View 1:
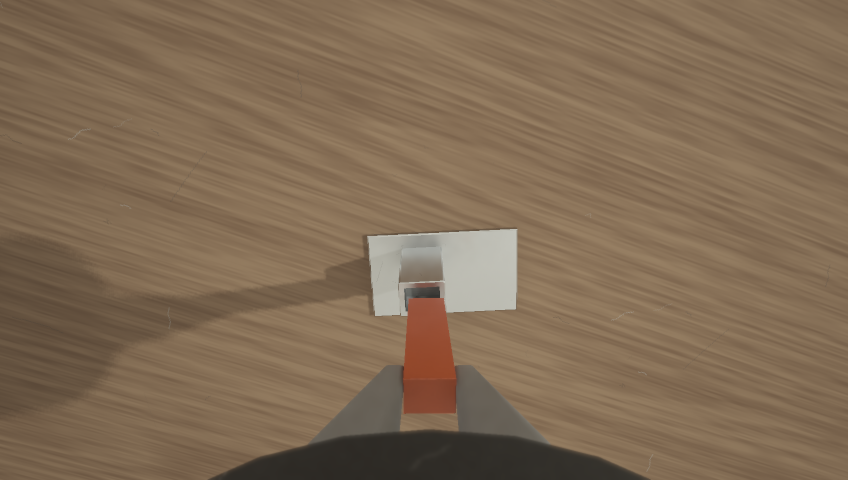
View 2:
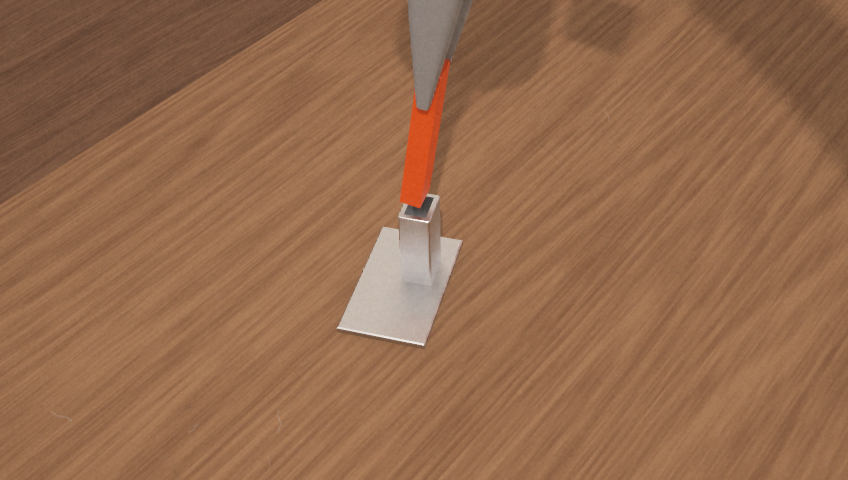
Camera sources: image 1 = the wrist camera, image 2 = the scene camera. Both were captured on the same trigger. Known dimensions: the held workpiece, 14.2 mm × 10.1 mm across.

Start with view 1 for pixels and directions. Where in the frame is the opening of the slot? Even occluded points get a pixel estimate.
x=422, y=299
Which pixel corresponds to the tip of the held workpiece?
x=426, y=310
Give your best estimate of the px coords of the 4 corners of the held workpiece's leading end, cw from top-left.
x=408, y=298, x=443, y=297, x=443, y=321, x=408, y=322
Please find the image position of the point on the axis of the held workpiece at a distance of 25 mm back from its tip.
x=427, y=331
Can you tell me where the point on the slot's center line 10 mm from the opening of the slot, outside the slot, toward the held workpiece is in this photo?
x=422, y=309
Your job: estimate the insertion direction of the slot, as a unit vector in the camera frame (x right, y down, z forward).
[-0.01, -0.32, 0.95]
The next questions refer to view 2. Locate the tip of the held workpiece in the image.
x=414, y=195
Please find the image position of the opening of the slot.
x=419, y=205
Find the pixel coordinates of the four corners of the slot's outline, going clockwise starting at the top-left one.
x=412, y=194, x=434, y=197, x=425, y=218, x=403, y=214
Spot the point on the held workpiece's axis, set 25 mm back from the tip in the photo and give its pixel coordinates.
x=420, y=156
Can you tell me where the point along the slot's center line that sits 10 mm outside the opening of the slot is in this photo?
x=418, y=189
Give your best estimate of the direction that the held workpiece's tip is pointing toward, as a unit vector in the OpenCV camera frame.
[-0.11, 0.69, 0.72]
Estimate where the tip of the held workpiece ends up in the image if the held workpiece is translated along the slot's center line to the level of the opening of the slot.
x=415, y=207
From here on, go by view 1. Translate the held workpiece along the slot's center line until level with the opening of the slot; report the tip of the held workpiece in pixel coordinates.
x=426, y=302
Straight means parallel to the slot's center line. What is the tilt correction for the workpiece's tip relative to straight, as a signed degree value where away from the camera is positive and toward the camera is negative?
-8°
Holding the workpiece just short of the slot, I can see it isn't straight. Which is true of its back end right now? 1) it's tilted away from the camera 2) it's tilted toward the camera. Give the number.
2
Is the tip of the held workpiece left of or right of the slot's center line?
Right
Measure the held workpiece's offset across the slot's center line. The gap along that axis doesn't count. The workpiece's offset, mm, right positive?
2 mm
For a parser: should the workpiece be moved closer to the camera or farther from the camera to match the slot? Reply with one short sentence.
It should be moved closer to the camera.
